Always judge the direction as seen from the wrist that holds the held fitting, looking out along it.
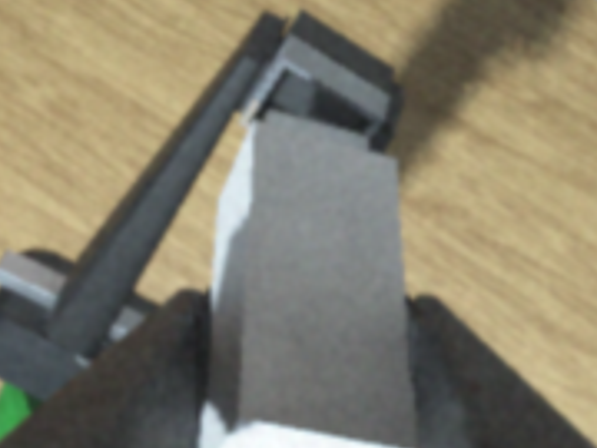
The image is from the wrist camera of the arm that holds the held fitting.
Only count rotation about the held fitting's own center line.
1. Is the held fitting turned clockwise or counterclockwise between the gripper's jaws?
clockwise
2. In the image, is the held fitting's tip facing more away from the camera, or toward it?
away
